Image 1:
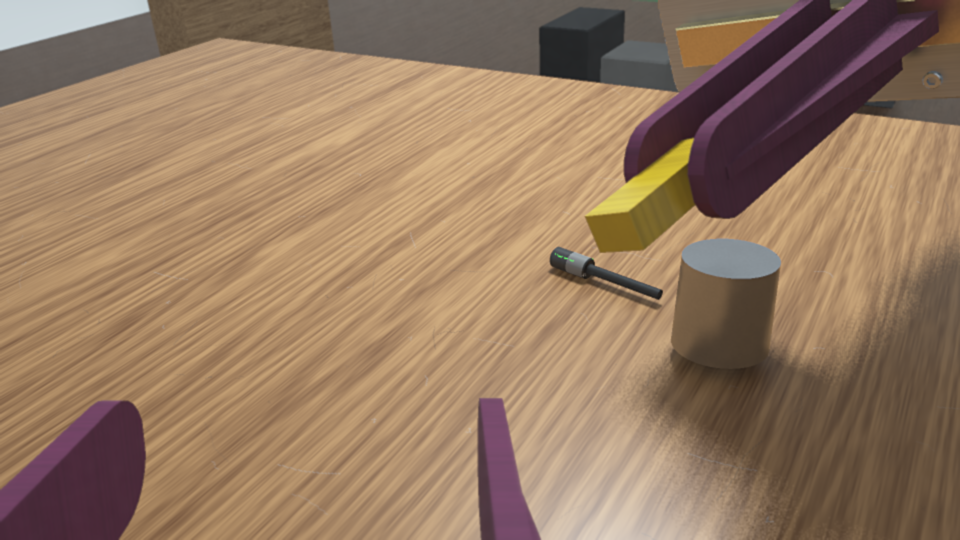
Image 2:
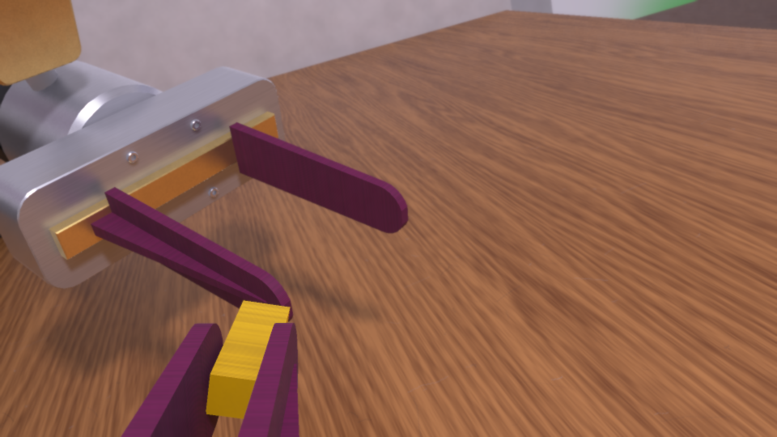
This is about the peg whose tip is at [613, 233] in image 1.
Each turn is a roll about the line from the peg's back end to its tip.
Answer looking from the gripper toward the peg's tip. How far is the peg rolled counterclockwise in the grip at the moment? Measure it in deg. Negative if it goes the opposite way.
-9

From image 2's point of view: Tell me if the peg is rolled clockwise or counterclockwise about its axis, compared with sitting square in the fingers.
clockwise

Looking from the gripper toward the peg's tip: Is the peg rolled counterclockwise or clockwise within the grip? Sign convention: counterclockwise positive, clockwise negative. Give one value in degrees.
-9

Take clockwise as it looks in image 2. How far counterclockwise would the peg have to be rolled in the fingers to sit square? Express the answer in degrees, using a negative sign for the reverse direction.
9
